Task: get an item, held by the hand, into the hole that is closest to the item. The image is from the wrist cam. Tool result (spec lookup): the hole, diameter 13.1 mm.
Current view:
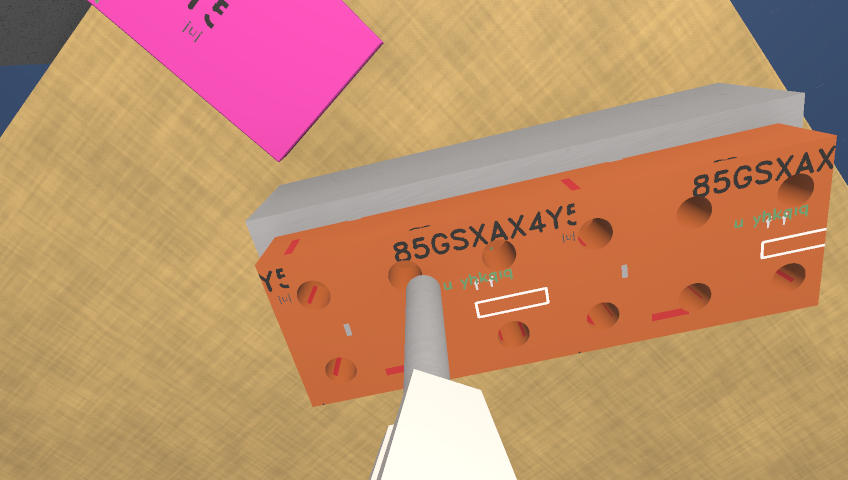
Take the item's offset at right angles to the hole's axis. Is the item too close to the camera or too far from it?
Too far

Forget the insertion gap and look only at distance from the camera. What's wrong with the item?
Too far from the camera.

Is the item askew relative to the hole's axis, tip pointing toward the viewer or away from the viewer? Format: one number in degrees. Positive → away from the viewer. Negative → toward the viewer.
-1

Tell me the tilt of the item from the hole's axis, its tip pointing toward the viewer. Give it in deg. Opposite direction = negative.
1
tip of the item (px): (423,290)
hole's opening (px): (405,275)
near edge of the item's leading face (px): (423,275)
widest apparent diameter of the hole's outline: 34 px
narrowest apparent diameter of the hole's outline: 30 px
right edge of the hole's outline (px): (422,275)
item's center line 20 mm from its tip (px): (424,320)
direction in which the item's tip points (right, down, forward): [-0.02, -0.40, 0.92]
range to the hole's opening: 18.0 cm
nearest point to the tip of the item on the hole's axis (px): (405,285)
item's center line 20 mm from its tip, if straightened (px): (424,319)
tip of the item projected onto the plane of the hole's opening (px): (422,280)
